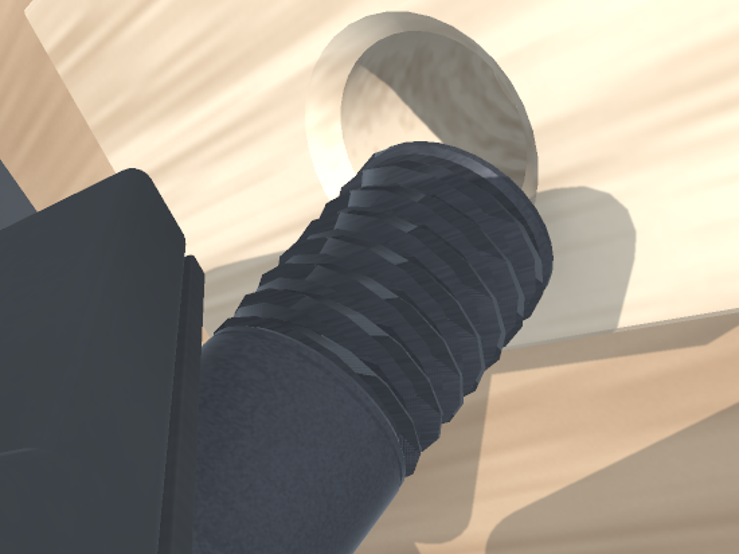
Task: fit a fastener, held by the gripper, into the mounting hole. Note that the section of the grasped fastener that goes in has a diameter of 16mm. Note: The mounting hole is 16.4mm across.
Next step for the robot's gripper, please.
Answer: Swing the fastener's tail end 10.3° up in the image and 5.8° closer to the camera, pivoting on its leading end. Shift the fastener 6.3 mm up in the image and 1.7 mm farther from the camera. Then guide it straight in.
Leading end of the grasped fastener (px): (453, 229)
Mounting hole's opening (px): (411, 153)
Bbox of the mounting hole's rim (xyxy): [324, 41, 511, 252]
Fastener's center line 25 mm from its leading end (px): (246, 482)
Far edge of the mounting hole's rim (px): (351, 202)
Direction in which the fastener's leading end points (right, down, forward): [0.61, -0.70, 0.36]
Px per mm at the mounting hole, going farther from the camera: 10.5
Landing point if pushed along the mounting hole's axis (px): (476, 210)
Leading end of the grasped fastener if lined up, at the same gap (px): (387, 169)
